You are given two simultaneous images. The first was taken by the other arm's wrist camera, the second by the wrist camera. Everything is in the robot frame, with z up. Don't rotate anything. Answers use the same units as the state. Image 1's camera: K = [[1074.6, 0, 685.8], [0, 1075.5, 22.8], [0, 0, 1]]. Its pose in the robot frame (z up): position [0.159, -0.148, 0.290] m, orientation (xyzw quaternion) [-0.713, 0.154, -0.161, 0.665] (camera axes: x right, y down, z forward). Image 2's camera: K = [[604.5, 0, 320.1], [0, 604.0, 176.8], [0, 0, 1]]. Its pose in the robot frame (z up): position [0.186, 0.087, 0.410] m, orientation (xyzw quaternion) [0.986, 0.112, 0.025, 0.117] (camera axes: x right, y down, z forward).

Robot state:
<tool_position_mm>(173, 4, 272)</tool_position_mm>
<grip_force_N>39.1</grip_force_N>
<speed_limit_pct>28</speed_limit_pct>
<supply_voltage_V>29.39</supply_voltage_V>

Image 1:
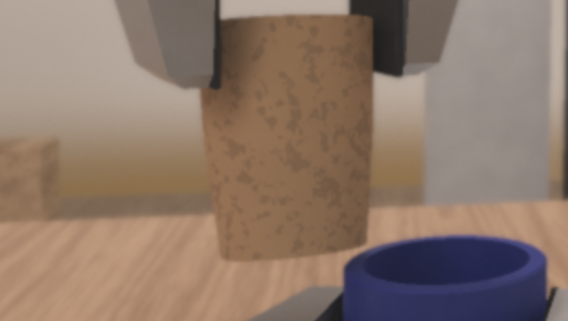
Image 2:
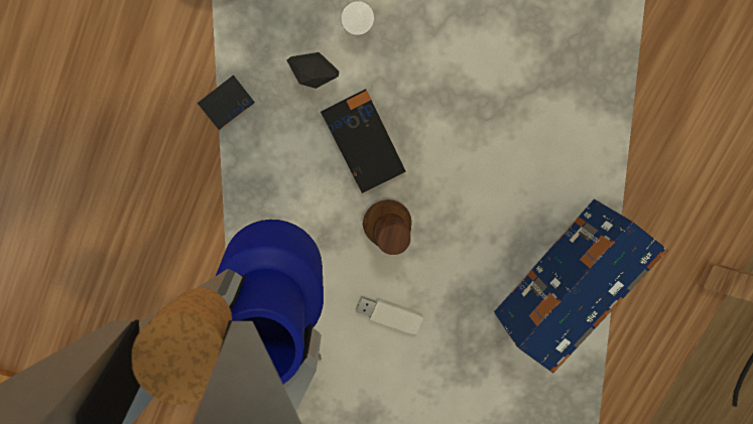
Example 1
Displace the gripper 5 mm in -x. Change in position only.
(-5, 0, 0)

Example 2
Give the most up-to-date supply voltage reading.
29.39 V

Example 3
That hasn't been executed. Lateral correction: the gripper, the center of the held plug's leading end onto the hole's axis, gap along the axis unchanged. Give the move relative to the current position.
(19, -7, 0)
